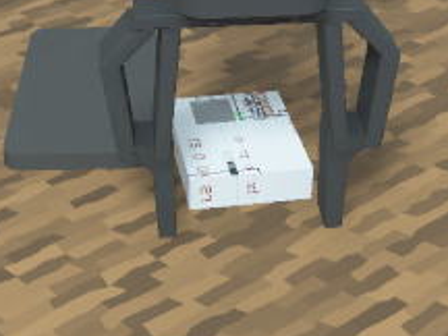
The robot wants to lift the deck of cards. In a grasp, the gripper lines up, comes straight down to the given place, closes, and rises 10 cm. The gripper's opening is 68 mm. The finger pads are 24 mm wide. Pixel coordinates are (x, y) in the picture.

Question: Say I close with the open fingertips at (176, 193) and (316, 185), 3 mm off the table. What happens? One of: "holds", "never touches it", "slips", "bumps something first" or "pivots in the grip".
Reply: holds
